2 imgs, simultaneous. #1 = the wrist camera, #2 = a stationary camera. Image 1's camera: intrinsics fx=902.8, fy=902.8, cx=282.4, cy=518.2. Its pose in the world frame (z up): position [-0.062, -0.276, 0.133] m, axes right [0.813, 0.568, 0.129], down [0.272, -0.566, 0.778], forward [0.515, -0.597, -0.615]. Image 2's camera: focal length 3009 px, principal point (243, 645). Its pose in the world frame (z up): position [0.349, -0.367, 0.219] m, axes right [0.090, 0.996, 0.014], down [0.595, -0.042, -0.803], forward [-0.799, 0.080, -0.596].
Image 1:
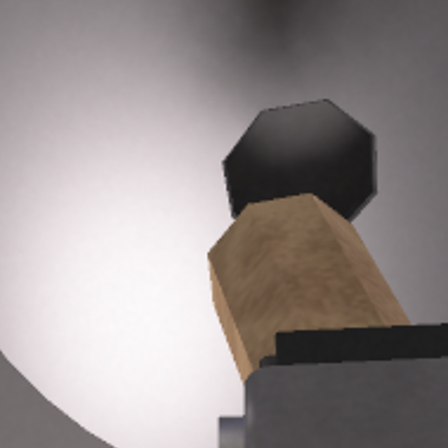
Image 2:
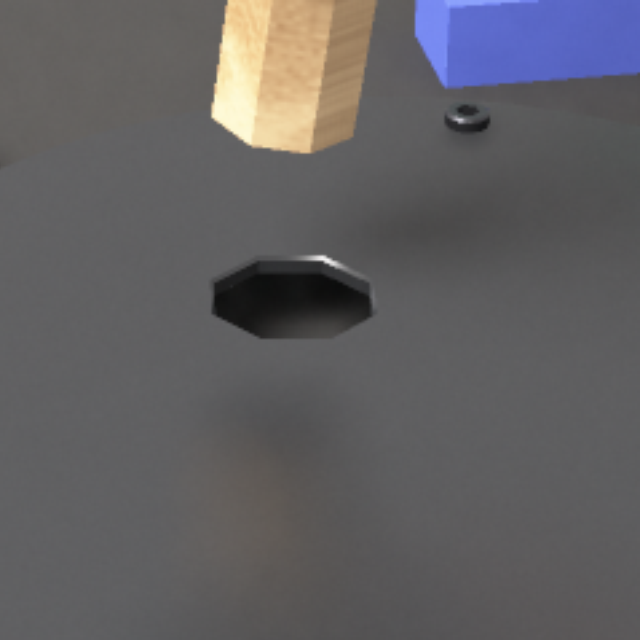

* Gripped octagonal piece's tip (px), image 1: (282, 265)
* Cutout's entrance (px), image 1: (302, 178)
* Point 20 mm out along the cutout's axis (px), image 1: (323, 260)
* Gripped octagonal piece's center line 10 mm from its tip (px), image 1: (304, 312)
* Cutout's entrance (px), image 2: (293, 296)
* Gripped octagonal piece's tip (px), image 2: (283, 111)
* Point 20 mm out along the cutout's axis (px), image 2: (296, 163)
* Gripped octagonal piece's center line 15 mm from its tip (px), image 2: (299, 12)
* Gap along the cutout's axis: 24.3 mm
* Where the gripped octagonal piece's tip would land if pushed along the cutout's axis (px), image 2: (280, 272)
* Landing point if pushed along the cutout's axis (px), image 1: (260, 163)

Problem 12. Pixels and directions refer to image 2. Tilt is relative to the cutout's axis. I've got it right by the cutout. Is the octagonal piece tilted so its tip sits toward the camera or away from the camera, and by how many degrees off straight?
Tip away from the camera, 5.4°

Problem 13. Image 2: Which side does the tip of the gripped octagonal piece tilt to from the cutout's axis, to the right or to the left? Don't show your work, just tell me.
Left

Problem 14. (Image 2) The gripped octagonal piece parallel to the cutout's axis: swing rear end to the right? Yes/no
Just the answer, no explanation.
No

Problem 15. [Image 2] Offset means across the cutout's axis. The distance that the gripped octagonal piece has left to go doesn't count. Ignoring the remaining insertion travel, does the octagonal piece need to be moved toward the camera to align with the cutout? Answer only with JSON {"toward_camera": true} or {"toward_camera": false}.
{"toward_camera": true}

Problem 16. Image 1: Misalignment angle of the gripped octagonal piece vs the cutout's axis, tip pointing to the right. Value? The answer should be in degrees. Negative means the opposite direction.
-8.4
